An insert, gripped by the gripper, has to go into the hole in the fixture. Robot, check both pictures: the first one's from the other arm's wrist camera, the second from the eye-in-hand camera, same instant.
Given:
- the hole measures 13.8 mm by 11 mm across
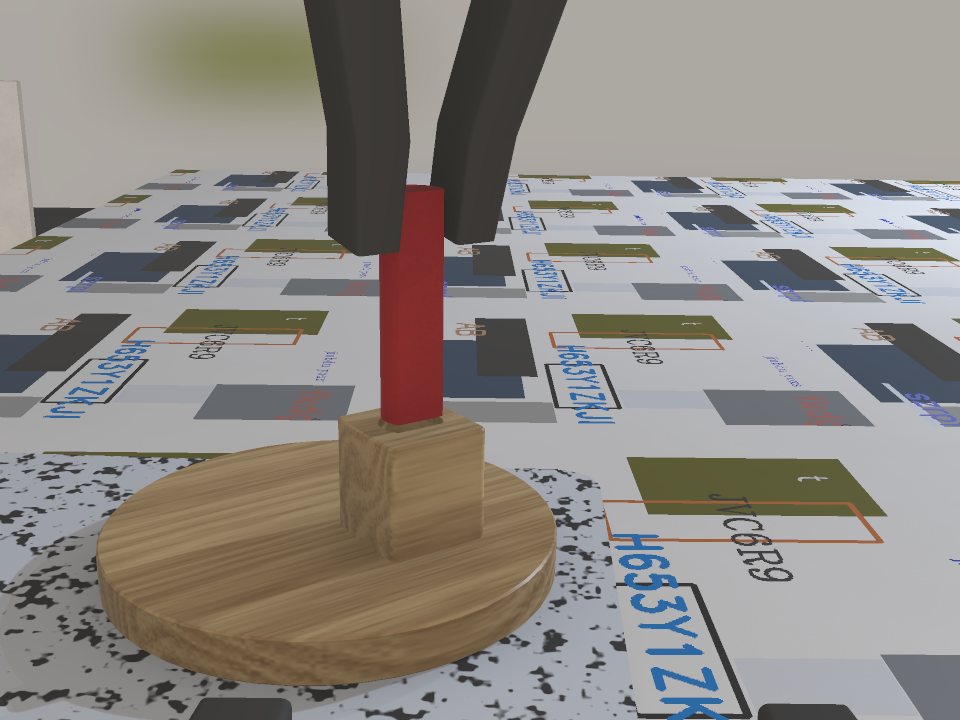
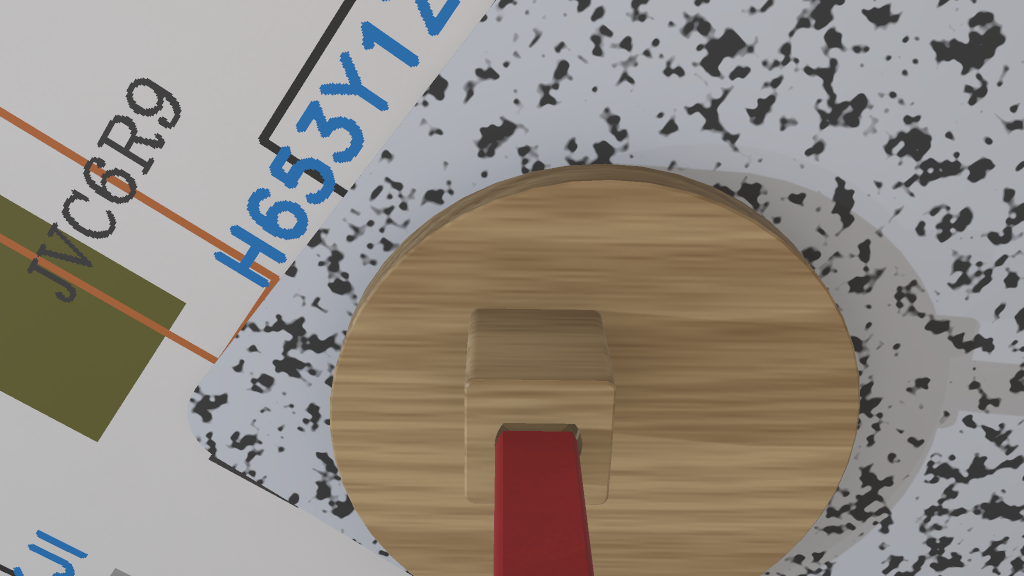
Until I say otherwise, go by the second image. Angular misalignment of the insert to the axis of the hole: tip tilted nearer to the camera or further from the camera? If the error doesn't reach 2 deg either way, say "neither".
neither
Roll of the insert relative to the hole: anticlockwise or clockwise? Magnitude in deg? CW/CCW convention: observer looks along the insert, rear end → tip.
0 deg
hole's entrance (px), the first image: [410, 422]
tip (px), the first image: [411, 415]
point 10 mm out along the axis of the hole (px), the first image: [410, 376]
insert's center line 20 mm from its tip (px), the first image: [411, 323]
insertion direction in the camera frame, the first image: [-0.02, 0.96, 0.29]
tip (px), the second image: [536, 451]
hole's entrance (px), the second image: [538, 445]
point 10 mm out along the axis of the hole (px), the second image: [540, 484]
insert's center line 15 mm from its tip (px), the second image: [540, 512]
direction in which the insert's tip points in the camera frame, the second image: [0.00, -0.42, 0.91]
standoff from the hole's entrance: 1.4 mm
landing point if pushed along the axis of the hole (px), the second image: [536, 446]
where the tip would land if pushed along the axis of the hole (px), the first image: [411, 421]
